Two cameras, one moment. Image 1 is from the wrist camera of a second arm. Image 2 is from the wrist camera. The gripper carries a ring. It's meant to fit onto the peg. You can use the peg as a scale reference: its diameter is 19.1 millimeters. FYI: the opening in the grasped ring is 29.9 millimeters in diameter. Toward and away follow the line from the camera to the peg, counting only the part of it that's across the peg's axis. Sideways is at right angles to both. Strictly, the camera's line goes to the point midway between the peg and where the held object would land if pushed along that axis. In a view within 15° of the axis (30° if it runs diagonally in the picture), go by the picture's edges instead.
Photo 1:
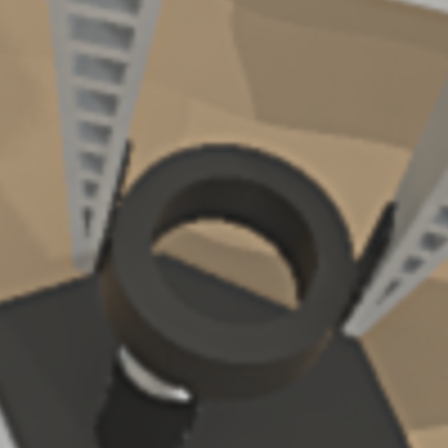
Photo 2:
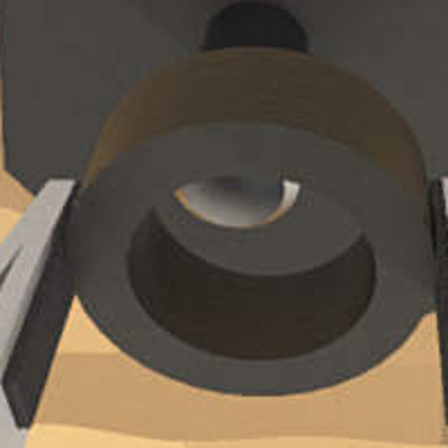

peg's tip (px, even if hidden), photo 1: (172, 346)
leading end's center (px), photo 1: (218, 292)
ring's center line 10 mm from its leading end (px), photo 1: (228, 266)
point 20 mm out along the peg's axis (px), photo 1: (190, 297)
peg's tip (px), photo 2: (233, 186)
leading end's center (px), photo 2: (262, 192)
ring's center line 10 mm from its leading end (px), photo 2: (256, 241)
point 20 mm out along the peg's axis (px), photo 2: (218, 278)
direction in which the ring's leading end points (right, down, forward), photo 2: [-0.01, -0.63, 0.77]
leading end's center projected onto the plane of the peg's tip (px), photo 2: (268, 145)
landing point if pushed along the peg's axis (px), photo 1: (207, 319)
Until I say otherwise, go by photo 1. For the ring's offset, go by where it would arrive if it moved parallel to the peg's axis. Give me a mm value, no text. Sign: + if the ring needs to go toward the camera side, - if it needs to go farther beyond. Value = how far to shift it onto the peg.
8
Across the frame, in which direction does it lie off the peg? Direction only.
right
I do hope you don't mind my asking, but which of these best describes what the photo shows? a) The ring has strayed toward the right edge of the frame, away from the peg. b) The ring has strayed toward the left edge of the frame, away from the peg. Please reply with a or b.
a
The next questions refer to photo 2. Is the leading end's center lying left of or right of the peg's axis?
right
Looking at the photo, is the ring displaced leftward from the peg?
No
